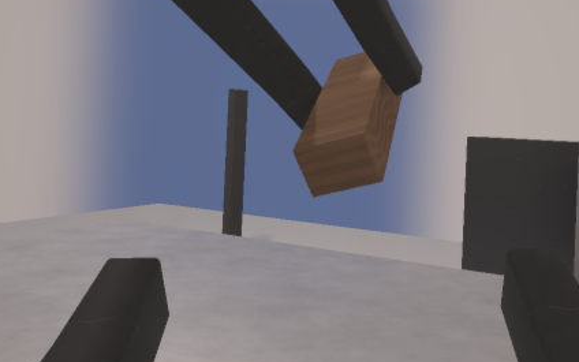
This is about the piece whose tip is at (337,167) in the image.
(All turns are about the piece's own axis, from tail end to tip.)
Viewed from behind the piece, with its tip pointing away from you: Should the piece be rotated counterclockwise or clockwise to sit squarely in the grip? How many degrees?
Clockwise, 15°
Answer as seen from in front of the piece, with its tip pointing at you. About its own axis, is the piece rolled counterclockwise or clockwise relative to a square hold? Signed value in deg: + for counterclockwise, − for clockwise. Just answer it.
-15
